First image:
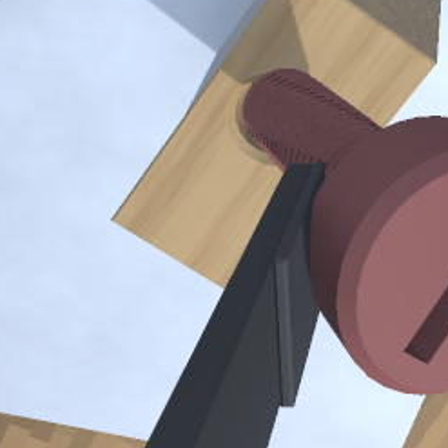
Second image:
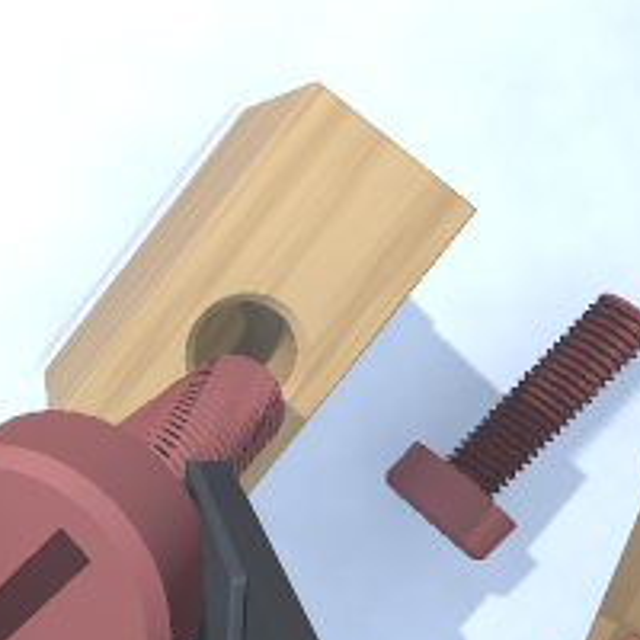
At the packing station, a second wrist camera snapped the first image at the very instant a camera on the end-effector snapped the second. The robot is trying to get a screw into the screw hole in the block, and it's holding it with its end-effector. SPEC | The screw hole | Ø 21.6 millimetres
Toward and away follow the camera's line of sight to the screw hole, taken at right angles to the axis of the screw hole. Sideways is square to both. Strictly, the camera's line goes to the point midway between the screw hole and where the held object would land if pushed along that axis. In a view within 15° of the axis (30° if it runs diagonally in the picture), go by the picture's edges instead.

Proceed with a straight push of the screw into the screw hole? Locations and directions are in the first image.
Not yet. Swing the screw's rear end 23° left and 19° to the far side, pivoting on its leading end. Move the screw 8.7 mm to the far side. Then guide it straight in.
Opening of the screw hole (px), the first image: (275, 120)
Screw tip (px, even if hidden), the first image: (283, 107)
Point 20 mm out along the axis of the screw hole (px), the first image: (256, 156)
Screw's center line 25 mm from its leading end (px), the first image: (318, 139)
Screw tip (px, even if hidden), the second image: (235, 401)
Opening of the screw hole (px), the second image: (247, 354)
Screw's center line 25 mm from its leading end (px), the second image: (192, 440)
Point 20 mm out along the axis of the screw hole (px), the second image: (272, 373)
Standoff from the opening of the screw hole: 9.3 mm
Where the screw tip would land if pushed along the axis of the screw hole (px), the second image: (225, 391)
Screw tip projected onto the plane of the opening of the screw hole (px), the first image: (290, 92)
